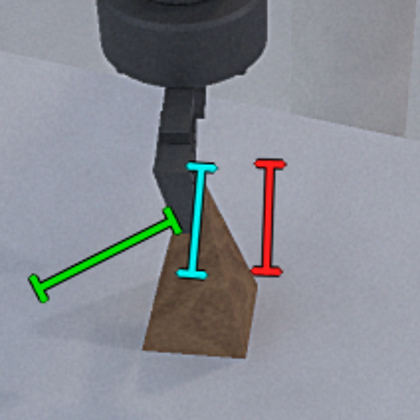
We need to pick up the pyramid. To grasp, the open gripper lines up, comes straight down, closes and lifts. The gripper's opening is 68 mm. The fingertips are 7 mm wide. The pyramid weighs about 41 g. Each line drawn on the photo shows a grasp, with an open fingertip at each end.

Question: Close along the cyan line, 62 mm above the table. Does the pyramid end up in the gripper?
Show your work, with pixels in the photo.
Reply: Open fingertips: (191, 274) and (201, 167)
Way in: clear.
The fingers overlap it by 21 mm from their tips.
Width at the pads: 16 mm
Once gripped, the pads press on it about 15° from head-on.
Weight: about 41 g
Center of mass: (199, 281), 1 mm horizontally from the middle of where it's gripped
The pads can hold that.
Answer: Yes
